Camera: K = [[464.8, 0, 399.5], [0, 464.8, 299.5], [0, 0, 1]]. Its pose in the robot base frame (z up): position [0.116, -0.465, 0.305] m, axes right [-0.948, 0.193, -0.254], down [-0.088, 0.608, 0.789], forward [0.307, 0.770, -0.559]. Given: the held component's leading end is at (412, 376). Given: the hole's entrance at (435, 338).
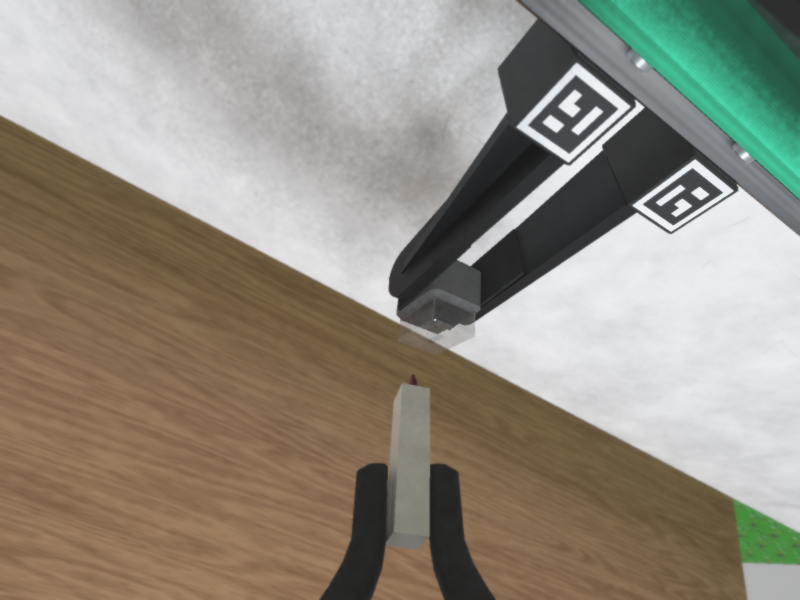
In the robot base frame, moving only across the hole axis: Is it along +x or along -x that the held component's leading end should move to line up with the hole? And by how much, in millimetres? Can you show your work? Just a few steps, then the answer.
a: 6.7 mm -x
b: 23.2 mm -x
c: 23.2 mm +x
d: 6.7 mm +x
Move right ≈ 5.9 mm, along [-0.97, 0.20, -0.15]
Move to the far side ≈ -4.5 mm, along [0.21, 0.97, -0.09]
x: 5.9 × -0.97 + -4.5 × 0.21 = -6.7 mm
=> a
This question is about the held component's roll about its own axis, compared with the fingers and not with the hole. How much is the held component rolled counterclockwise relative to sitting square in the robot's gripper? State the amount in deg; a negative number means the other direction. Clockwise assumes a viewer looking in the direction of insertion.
-14
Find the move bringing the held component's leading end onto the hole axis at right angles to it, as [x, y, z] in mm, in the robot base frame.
[-6.7, -3.3, -0.5]
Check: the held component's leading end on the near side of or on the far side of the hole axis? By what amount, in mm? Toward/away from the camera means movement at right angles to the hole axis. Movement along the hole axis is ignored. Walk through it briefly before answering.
Tip at (412, 376), hole at (435, 338)
Gap along the axis ≈ 11.0 mm
Pushed straight in, it lands at (415, 343)
Its miss has a component of 6.3 px to the far side
Scale that way ≈ 1.38 px/mm
Offset = 6.3 / 1.38 = 4.6 mm
=> far side, 4.6 mm
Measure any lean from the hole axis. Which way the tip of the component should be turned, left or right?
It should be turned to the right.
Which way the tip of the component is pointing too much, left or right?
It points too much to the left.
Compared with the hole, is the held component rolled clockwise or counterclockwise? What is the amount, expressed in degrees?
counterclockwise, 19°
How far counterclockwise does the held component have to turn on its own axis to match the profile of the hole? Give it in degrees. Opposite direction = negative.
-19
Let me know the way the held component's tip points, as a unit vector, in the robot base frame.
[0.23, 0.12, -0.97]
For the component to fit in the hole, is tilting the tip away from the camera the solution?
No
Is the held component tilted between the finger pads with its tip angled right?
yes
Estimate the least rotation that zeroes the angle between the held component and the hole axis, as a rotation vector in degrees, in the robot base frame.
[-14, 6, -3]
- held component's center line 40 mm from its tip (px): (407, 514)
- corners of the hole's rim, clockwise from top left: (425, 341), (438, 334), (444, 336), (431, 343)
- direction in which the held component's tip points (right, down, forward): [0.05, -0.71, 0.70]
